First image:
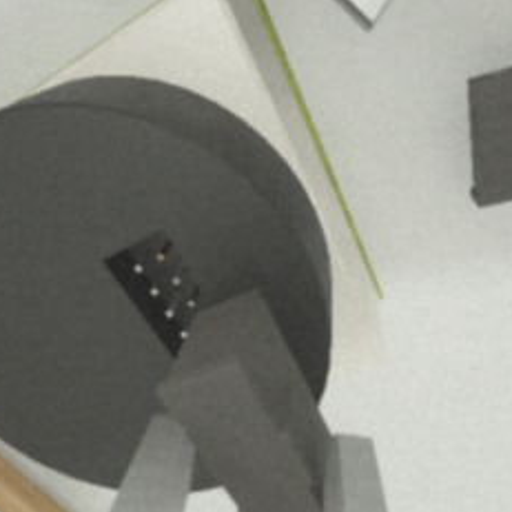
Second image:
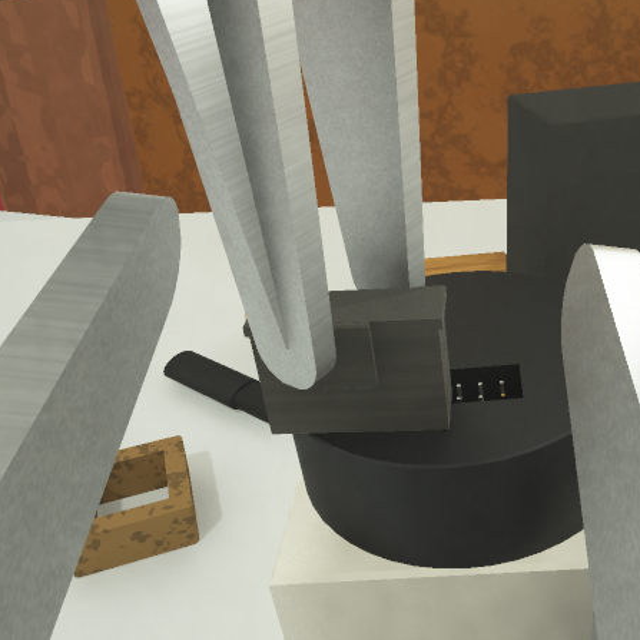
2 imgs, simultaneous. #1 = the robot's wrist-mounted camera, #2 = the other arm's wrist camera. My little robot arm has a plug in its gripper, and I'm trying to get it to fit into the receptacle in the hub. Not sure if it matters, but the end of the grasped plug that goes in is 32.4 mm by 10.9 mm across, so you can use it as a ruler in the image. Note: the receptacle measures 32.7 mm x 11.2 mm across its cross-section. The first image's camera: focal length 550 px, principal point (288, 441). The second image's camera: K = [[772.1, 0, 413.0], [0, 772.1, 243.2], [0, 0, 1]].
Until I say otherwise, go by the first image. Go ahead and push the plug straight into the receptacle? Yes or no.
No. Roll the plug 2 degrees counterclockwise, as seen from its back end. Move the plug 15 mm left and 5 mm toward the camera. Then push it straight in.
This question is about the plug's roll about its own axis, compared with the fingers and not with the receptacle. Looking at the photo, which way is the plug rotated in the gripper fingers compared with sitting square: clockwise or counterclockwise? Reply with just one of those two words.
counterclockwise
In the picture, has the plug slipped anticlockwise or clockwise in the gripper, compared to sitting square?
anticlockwise
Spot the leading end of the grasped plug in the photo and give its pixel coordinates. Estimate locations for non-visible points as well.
(271, 382)
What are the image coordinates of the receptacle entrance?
(192, 334)
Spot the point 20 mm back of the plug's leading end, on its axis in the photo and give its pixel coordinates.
(259, 458)
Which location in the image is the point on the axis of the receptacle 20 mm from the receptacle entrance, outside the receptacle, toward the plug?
(164, 409)
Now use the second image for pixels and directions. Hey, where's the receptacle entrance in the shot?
(436, 387)
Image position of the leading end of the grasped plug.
(363, 414)
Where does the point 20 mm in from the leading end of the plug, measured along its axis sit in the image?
(348, 321)
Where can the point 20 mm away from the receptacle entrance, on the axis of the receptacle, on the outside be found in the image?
(422, 296)
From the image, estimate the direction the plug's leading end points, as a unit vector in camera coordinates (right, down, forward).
[0.10, 0.90, 0.42]
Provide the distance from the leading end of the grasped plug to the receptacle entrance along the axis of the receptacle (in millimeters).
1 mm
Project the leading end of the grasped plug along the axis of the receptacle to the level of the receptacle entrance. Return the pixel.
(364, 416)
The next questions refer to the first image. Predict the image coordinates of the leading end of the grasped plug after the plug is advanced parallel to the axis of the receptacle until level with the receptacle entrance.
(272, 380)
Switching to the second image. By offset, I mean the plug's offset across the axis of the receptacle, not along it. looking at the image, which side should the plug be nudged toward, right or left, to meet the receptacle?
right
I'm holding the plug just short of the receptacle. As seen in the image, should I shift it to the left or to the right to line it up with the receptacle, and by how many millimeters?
To the right, 14 mm
